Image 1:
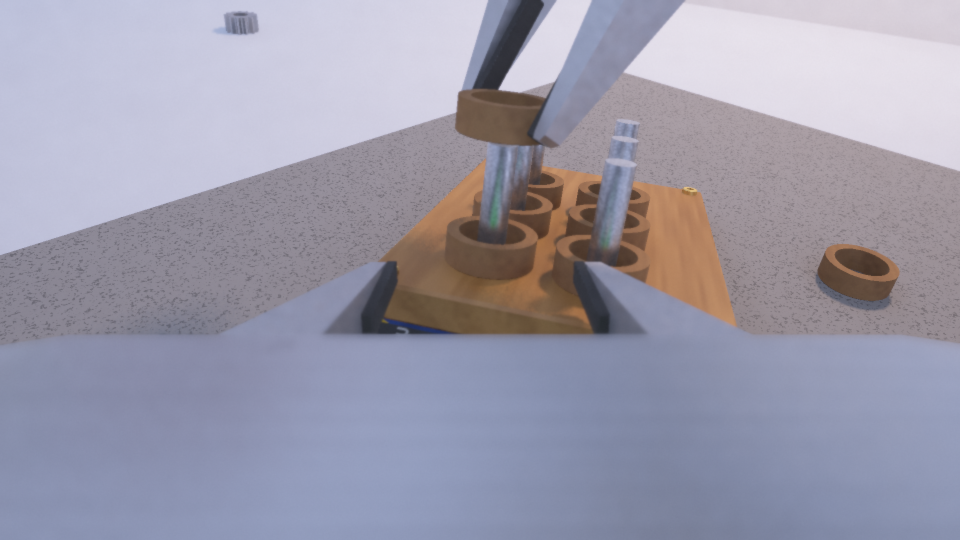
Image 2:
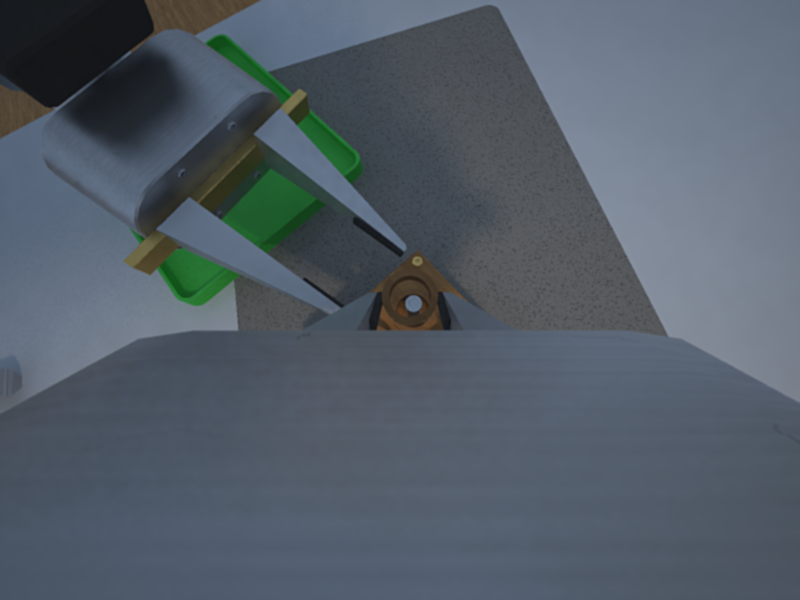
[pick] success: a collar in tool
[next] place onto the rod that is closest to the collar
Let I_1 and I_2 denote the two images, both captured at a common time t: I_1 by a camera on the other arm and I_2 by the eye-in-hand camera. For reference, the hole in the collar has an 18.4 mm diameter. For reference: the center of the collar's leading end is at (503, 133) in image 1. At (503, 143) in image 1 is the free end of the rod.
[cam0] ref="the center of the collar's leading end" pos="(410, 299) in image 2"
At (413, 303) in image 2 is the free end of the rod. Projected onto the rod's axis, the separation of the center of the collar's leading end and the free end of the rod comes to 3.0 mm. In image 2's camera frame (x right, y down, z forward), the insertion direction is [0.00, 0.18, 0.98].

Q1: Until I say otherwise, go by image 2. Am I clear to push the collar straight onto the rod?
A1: Yes. It's lined up and straight, so slide it straight on.
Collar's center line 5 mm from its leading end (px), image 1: (506, 113)
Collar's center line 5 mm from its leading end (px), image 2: (410, 297)
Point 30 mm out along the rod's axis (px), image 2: (414, 291)
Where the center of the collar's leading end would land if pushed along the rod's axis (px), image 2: (410, 300)
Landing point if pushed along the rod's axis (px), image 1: (502, 145)
